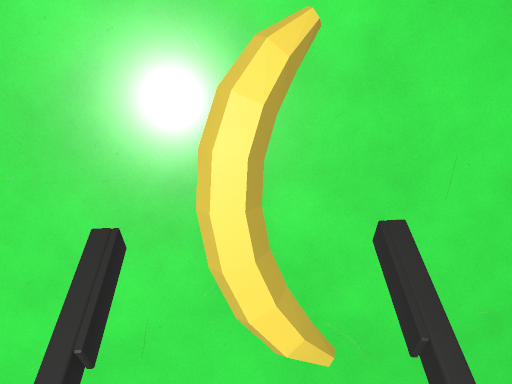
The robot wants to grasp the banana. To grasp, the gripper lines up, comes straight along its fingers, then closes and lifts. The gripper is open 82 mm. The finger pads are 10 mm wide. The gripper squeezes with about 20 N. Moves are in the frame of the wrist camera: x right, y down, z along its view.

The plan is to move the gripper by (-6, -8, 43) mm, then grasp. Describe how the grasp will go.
It's held firmly, and lifts cleanly.

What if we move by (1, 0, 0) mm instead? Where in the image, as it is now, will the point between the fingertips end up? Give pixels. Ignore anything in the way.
(253, 233)

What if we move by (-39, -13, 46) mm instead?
(163, 194)
